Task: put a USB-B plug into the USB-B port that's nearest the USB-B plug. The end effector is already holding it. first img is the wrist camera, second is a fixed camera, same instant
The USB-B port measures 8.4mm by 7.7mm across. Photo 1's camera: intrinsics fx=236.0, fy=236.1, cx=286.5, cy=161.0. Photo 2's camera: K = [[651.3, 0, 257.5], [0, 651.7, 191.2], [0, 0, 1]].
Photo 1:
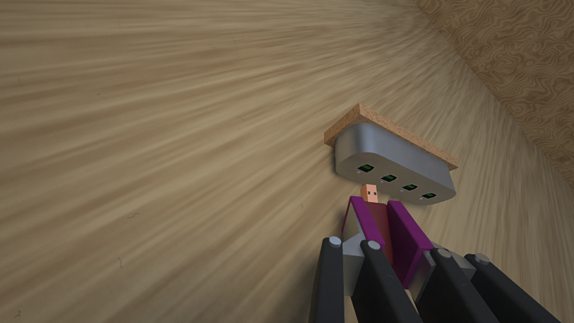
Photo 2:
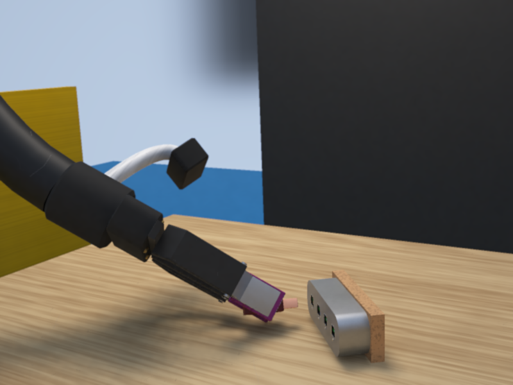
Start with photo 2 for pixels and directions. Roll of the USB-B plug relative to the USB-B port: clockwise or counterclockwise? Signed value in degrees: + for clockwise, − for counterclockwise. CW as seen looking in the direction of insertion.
-25
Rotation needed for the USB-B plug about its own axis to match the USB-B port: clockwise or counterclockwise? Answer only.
Clockwise
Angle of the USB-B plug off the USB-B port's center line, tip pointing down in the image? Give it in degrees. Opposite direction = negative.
0
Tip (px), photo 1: (368, 187)
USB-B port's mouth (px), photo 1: (366, 168)
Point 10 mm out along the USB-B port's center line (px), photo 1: (367, 182)
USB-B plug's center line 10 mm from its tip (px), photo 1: (370, 202)
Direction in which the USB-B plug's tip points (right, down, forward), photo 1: [0.09, -0.84, 0.54]
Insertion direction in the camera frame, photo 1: [0.09, -0.84, 0.54]
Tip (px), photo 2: (296, 302)
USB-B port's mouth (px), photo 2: (312, 300)
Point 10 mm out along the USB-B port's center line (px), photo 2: (299, 301)
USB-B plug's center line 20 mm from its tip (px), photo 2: (272, 305)
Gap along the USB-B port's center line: 12.7 mm
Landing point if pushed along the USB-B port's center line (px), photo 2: (312, 301)
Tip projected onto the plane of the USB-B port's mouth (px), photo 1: (366, 168)
